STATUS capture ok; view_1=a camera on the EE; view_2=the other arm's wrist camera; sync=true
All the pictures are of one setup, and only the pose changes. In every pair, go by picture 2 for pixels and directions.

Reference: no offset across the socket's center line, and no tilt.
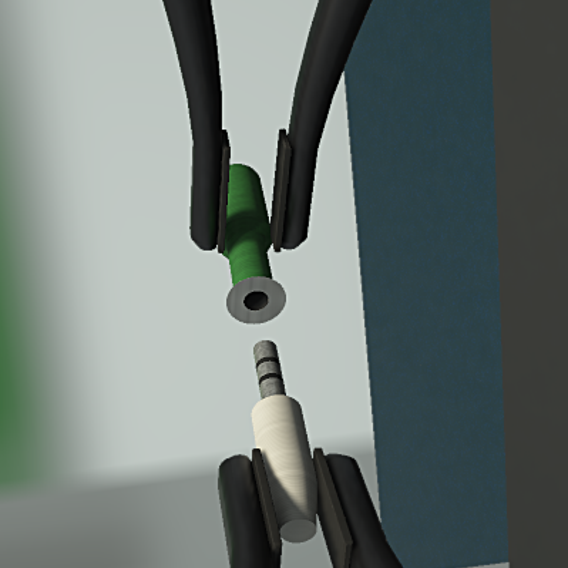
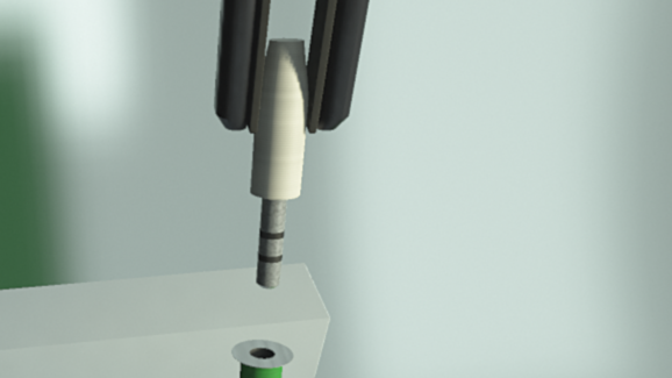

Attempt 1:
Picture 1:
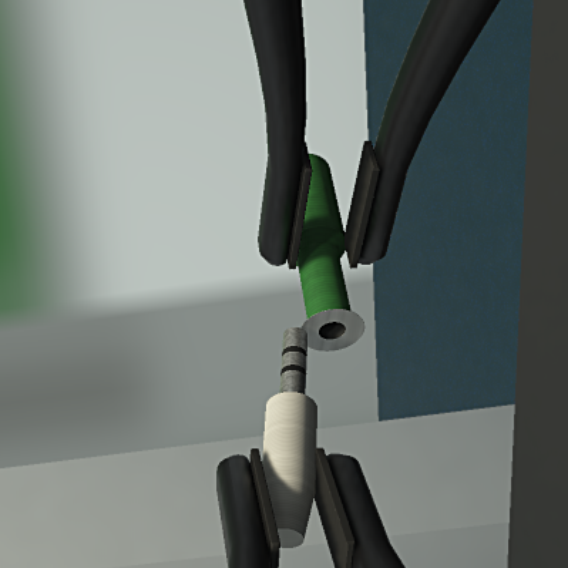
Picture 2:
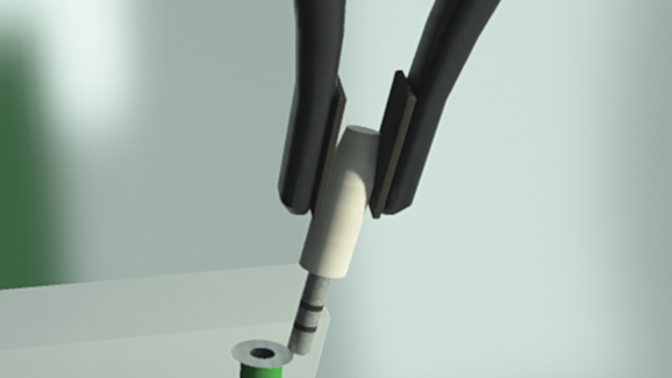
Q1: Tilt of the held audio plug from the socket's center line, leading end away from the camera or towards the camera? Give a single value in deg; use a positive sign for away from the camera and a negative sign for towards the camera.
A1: 0
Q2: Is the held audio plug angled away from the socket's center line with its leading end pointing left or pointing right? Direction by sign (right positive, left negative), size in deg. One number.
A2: -10
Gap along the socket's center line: 0.4 mm

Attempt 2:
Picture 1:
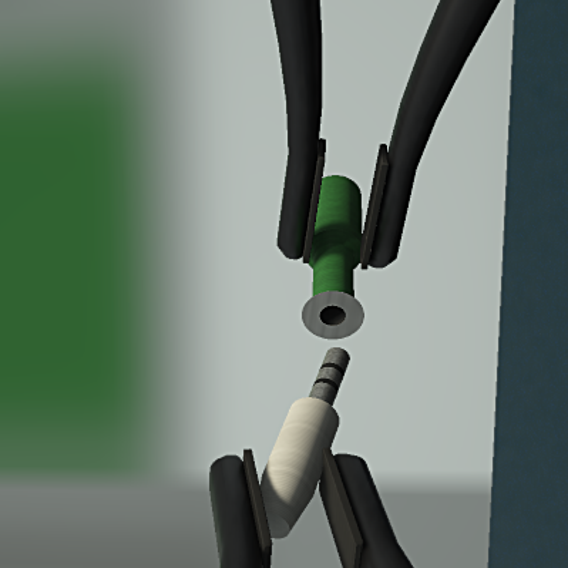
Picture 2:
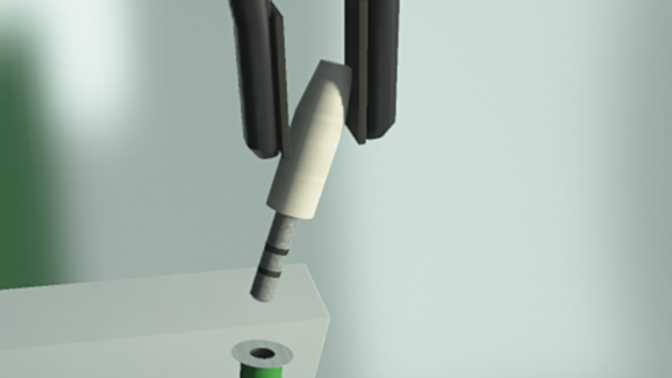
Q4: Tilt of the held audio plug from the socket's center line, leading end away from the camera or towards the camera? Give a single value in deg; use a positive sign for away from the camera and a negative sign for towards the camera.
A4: -3
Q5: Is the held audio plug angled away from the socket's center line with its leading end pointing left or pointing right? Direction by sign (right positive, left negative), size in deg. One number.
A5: -13
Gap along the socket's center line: 9.1 mm

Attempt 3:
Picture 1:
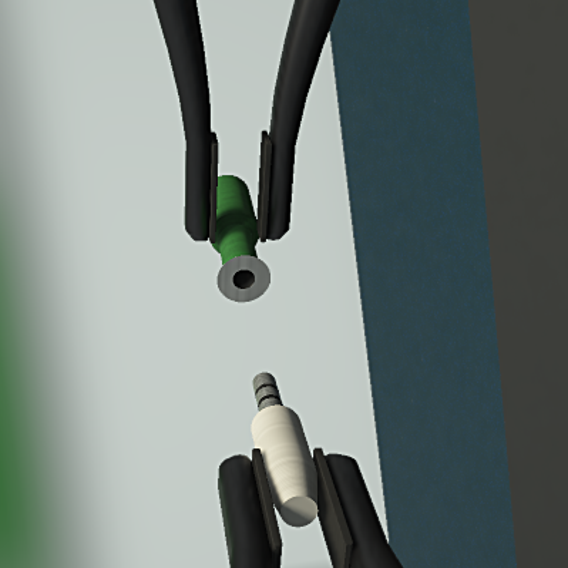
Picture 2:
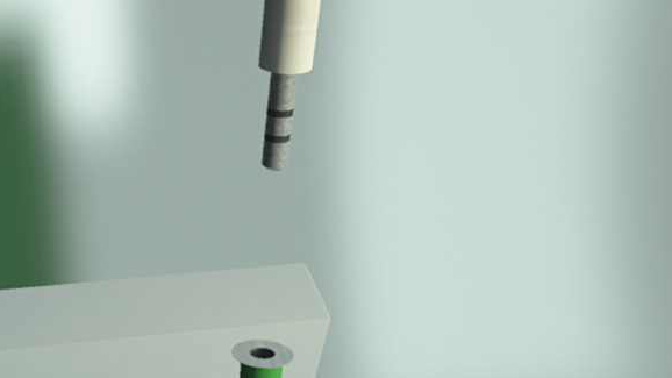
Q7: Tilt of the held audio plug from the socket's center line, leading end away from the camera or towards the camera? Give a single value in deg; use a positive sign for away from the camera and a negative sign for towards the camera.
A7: 8
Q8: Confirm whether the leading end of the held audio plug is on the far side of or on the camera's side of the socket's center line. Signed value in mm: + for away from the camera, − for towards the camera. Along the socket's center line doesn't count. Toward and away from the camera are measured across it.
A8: 1.6
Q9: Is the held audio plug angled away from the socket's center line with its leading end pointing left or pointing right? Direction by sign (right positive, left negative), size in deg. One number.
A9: -2
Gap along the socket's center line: 28.3 mm
